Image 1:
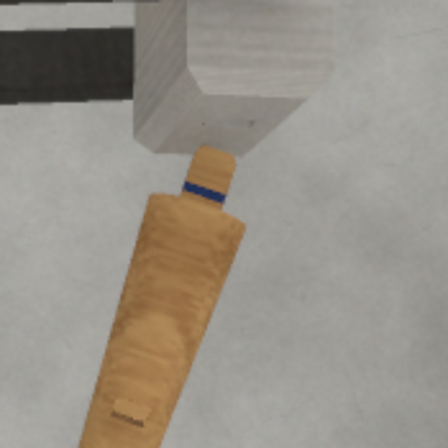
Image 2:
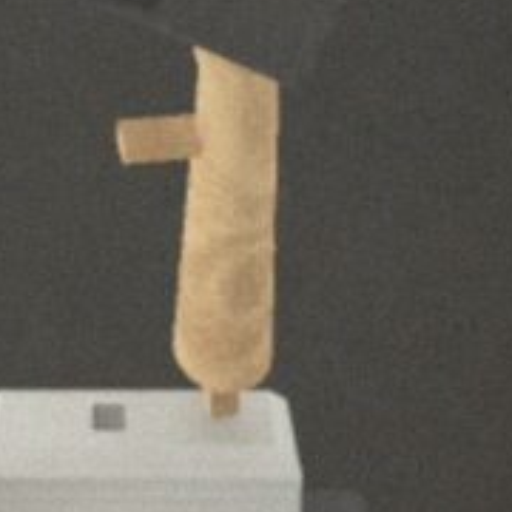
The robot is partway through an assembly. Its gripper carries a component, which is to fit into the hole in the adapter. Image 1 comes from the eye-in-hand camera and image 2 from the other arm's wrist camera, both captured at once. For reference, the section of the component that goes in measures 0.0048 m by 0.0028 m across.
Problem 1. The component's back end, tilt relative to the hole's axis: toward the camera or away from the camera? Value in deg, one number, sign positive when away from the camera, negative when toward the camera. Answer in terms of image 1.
-4
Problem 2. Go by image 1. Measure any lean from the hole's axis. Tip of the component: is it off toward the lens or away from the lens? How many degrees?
Away from the lens, 4°
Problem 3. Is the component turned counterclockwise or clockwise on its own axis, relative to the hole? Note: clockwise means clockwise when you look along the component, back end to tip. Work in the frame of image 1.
counterclockwise
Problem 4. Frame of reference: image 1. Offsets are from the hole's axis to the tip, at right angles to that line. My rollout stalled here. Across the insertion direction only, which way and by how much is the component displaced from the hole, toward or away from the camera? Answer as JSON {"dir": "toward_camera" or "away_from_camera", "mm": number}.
{"dir": "away_from_camera", "mm": 9.9}
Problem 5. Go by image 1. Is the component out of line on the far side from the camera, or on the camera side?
On the far side from the camera, 9.9 mm.
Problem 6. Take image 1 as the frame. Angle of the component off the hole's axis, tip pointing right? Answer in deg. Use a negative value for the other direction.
18
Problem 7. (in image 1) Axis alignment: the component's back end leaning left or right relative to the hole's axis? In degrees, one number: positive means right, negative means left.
-18
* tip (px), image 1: [217, 152]
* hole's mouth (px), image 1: [229, 123]
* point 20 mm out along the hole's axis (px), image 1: [231, 316]
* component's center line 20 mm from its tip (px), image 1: [160, 322]
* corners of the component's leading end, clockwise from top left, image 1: [202, 144], [234, 155], [232, 160], [200, 149]
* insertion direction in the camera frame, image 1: [0.02, -0.98, 0.20]
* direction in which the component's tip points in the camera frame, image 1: [0.33, -0.92, 0.22]
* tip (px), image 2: [219, 403]
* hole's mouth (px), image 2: [110, 416]
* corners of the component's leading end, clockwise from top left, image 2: [204, 390], [226, 388], [234, 417], [211, 419]
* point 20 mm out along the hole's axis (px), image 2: [109, 209]
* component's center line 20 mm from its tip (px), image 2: [229, 235]
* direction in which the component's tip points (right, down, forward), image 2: [-0.01, 0.81, 0.59]
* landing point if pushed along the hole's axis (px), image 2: [218, 411]
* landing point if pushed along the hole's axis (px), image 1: [217, 145]
